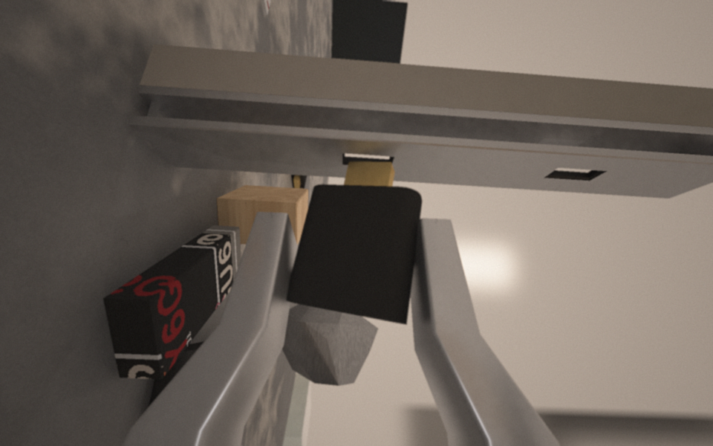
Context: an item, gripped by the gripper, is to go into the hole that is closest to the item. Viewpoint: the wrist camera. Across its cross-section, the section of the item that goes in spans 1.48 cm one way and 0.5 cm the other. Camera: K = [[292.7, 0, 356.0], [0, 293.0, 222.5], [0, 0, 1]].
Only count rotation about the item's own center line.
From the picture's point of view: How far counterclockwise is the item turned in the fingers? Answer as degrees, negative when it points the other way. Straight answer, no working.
18.6
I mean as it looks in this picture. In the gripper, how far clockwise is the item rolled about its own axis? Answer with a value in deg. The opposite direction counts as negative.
-18.6
